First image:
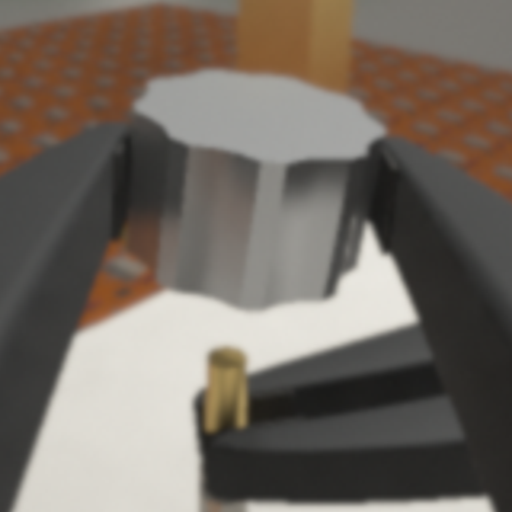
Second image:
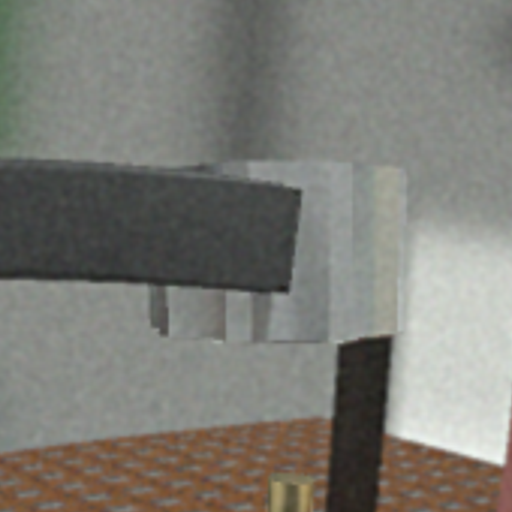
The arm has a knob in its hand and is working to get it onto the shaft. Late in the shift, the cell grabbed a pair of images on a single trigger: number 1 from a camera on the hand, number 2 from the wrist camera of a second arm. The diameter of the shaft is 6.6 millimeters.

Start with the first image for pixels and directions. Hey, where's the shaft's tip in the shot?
[226, 357]
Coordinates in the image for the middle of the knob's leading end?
[240, 246]
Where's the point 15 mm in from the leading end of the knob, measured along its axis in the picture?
[254, 153]
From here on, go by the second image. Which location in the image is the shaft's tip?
[292, 478]
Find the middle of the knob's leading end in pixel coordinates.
[277, 325]
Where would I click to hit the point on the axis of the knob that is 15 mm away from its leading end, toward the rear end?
[275, 215]
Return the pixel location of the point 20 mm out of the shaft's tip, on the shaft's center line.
[301, 338]
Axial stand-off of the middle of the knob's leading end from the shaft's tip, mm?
21.6 mm
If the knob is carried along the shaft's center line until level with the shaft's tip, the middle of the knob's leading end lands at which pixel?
[268, 479]
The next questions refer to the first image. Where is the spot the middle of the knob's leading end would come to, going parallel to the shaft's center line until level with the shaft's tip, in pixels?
[237, 368]
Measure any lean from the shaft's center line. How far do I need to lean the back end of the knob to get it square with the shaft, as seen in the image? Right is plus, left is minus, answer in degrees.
-6°
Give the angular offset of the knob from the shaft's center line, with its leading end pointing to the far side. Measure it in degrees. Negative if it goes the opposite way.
3
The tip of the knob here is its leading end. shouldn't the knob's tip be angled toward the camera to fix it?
yes
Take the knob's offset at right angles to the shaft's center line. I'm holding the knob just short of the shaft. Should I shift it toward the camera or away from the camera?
I should shift it away from the camera.
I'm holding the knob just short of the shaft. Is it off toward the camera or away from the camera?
It's off toward the camera.
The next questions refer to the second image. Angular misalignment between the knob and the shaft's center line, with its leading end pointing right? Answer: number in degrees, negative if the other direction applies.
4
